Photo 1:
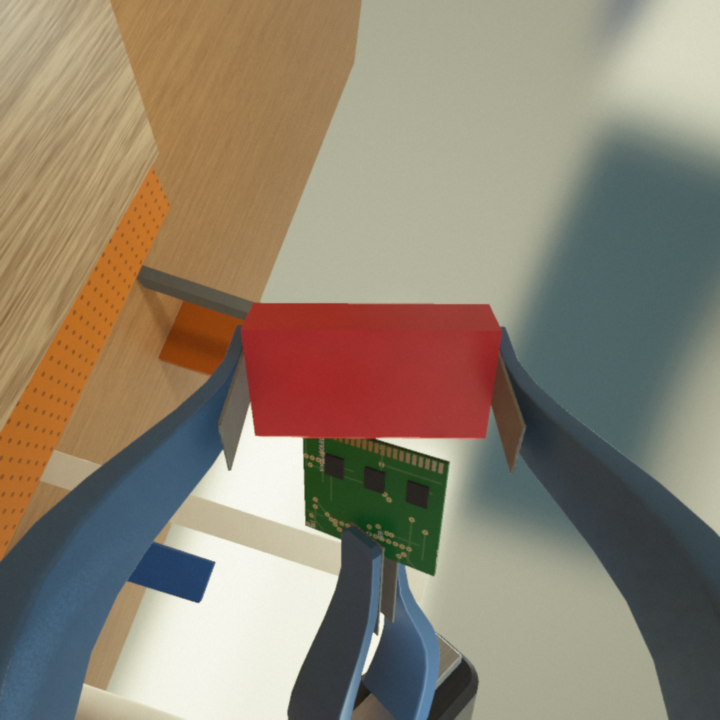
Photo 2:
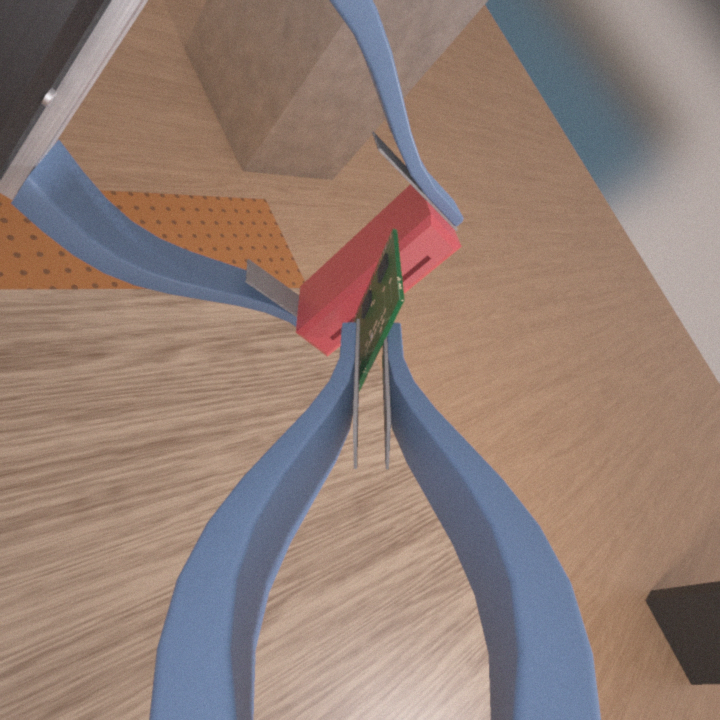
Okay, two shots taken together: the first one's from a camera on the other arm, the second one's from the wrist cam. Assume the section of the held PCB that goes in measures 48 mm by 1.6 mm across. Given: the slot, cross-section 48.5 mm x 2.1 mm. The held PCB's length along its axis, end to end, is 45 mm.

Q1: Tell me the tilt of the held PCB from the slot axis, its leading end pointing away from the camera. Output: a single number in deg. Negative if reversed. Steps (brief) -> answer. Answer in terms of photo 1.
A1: Leading end at (371, 438)
30 mm back along its center line: (368, 514)
If it were straight, that would be at (370, 510)
The difference has a component of 3.8 px towards the camera
At about 2.32 px/mm, that's 3.8 / 2.32 = 1.6 mm
Its back end leans asin(1.6 / 30) = 3° that way, so its leading end points away from the camera
=> 3

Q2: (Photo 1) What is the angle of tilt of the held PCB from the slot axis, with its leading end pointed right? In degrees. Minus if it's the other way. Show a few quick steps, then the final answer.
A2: Leading end at (371, 438)
30 mm back along its center line: (368, 514)
If it were straight, that would be at (370, 510)
The difference has a component of 2.1 px left
At about 3.07 px/mm, that's 2.1 / 3.07 = 0.7 mm
Its back end leans asin(0.7 / 30) = 1° that way, so its leading end points right
=> 1

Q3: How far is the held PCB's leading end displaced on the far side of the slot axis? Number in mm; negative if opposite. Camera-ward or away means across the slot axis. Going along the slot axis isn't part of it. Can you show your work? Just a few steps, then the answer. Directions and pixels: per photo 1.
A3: Photo 1: leading end at (371, 438), slot at (367, 420)
Photo 2: leading end at (368, 289), slot at (377, 300)
Let g be the gap along the axis, d the offset away from photo 1's camera, and s the offset to the right in photo 1
s ≈ 1.4 mm
In photo 1 it looks 5.3 mm out along the axis: 0.8 g - 0.6 d = 5.3
In photo 2 it looks -4.1 mm out along the axis: 0.53 g + 0.67 d - 0.51 s = -4.1
Solving: g = 1.8 mm, d = -6.5 mm
=> -6.5

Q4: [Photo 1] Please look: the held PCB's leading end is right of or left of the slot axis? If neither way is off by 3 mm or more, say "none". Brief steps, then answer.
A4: Leading end at (371, 438), slot at (367, 420)
Gap along the axis ≈ 1.8 mm
Pushed straight in, it lands at (371, 434)
Its miss has a component of 4.6 px right
Scale that way ≈ 3.31 px/mm
Offset = 4.6 / 3.31 = 1.4 mm
=> none

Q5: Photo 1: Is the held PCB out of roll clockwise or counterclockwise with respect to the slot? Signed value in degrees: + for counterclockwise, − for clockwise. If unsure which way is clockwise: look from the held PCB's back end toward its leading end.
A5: 25

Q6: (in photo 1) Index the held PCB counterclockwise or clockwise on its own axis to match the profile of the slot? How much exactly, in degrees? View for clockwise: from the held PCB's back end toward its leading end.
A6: 25 deg clockwise

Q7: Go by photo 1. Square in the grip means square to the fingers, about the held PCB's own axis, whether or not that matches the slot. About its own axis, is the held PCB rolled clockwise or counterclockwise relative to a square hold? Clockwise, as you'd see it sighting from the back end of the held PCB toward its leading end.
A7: Clockwise
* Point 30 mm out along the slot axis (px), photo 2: (384, 350)
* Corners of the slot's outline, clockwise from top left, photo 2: (329, 337), (427, 255), (431, 258), (333, 340)
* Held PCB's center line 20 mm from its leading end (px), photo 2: (368, 320)
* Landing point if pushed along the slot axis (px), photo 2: (368, 286)
